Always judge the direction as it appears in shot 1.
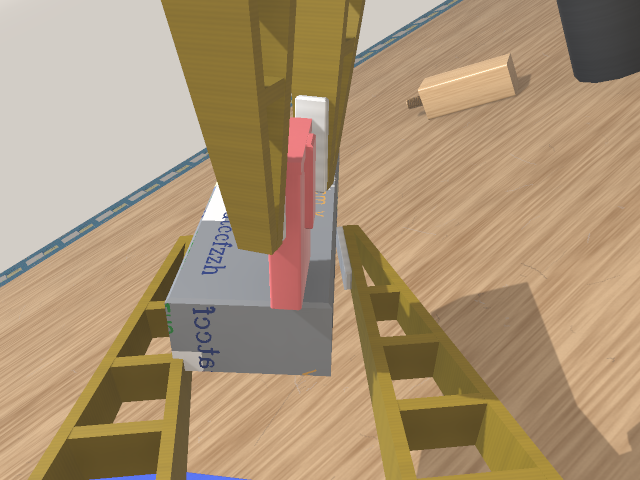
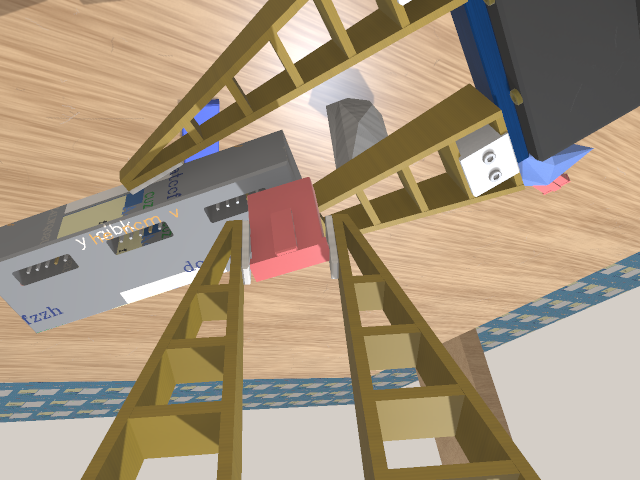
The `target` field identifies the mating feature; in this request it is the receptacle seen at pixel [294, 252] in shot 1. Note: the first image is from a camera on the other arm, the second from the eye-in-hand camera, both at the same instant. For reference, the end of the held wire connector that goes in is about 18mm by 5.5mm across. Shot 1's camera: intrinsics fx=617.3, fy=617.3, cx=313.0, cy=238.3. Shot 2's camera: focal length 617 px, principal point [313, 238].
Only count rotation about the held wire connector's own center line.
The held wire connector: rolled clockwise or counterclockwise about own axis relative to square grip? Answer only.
counterclockwise
